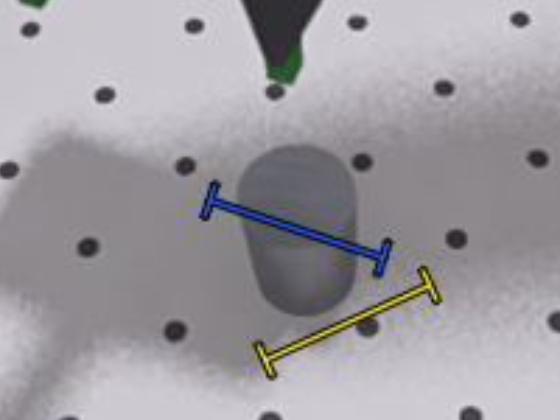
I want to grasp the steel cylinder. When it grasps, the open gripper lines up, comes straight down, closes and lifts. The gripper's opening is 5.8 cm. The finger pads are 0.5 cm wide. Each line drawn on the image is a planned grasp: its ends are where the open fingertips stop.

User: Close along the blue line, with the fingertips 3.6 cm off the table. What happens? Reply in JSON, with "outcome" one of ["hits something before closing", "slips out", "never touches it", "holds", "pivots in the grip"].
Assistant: {"outcome": "holds"}
